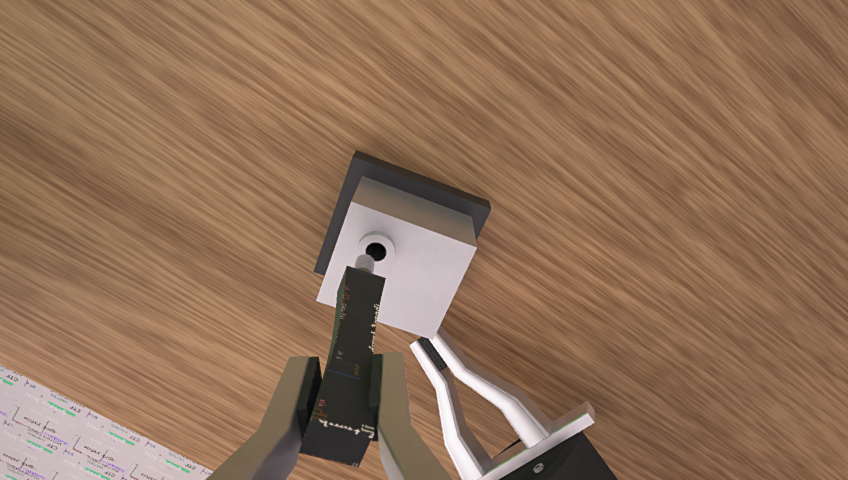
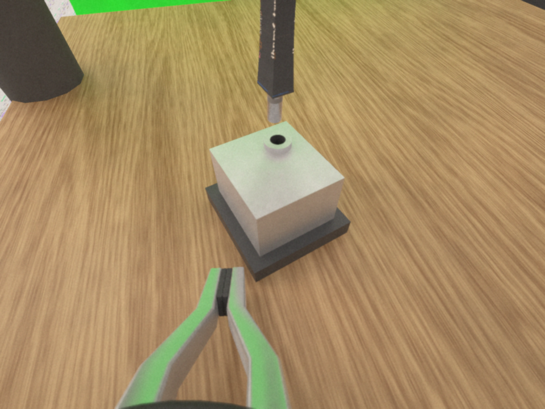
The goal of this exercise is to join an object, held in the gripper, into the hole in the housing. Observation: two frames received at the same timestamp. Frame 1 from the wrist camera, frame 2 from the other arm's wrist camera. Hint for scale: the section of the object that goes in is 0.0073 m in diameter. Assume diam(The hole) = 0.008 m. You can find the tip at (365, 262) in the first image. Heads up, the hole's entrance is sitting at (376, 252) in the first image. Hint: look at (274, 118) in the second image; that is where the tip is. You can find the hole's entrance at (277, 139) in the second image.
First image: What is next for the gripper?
Swing the object's tail end 3 degrees left, pivoting on its tip. Move the object 0.31 cm right. Then guide it straight in.
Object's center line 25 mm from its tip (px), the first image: (359, 296)
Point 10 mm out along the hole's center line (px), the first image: (373, 263)
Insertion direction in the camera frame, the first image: [0.01, -0.41, 0.91]
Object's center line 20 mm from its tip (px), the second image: (275, 81)
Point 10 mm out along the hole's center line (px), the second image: (277, 123)
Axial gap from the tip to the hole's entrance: 1.11 cm
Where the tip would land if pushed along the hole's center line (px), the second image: (274, 136)
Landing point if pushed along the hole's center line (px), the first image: (368, 249)
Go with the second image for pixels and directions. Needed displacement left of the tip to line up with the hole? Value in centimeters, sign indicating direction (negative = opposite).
-0.17
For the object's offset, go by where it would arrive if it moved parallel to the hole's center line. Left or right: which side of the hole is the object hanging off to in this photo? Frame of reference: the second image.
left
